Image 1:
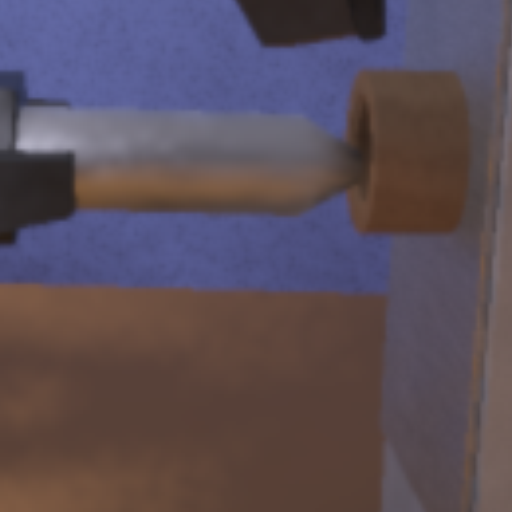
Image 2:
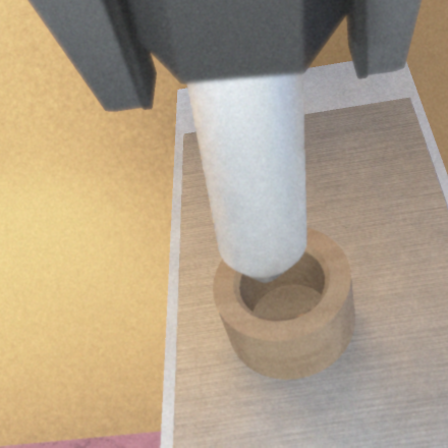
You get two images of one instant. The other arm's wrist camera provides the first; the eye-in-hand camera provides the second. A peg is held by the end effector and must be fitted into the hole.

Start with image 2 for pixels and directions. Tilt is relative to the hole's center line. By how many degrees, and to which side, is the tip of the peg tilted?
5° to the left

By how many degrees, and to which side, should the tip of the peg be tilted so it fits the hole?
5° to the right

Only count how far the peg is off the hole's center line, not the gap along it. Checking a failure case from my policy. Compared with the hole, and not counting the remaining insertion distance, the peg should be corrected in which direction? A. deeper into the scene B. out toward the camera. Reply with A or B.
B

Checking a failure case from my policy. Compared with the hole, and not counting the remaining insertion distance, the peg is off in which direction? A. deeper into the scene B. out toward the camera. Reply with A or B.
A

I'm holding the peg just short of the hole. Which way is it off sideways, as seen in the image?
Left.

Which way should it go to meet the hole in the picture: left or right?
Right

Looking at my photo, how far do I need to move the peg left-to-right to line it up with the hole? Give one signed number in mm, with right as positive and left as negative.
+2.7 mm
